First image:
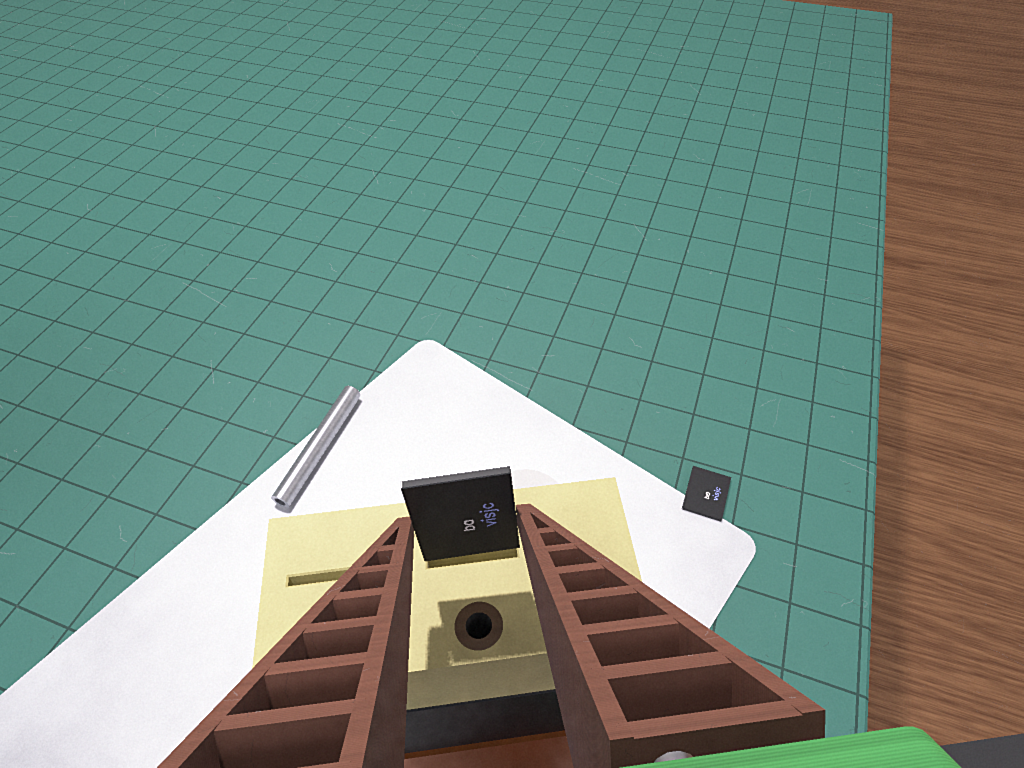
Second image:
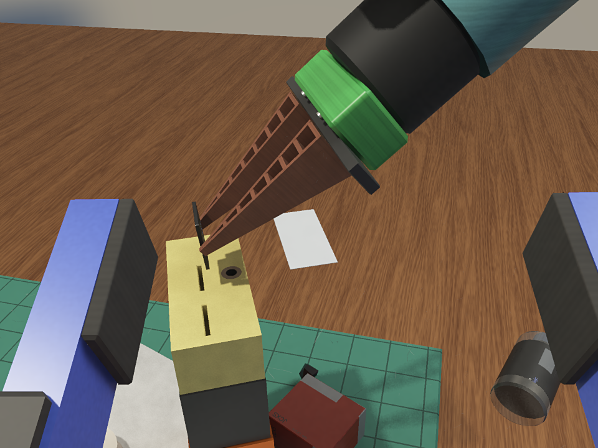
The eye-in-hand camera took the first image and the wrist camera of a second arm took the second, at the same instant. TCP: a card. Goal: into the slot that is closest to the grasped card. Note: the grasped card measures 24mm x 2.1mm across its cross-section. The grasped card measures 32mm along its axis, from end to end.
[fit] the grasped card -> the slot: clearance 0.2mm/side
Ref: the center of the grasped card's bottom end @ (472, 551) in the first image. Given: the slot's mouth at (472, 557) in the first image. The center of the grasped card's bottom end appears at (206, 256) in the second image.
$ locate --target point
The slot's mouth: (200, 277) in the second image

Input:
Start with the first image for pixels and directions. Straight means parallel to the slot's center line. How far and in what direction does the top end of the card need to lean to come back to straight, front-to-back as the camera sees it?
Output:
5° toward the camera

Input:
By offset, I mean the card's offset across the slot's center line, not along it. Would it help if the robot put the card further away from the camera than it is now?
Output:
Yes
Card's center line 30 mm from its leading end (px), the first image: (456, 482)
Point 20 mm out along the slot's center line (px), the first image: (467, 523)
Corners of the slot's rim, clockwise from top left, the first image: (427, 558), (516, 547), (517, 556), (427, 567)
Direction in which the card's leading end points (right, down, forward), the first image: [0.07, 0.68, 0.73]
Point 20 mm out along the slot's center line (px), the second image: (196, 250)
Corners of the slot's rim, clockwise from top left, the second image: (197, 265), (201, 264), (204, 289), (200, 290)
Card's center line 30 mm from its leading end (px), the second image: (195, 215)
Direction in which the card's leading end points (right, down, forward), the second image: [0.09, 0.80, 0.59]
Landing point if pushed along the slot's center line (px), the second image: (208, 275)
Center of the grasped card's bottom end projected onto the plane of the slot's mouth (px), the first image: (475, 574)

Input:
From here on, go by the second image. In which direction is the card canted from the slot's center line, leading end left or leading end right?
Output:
Right

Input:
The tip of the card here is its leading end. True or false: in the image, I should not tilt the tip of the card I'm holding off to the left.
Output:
False
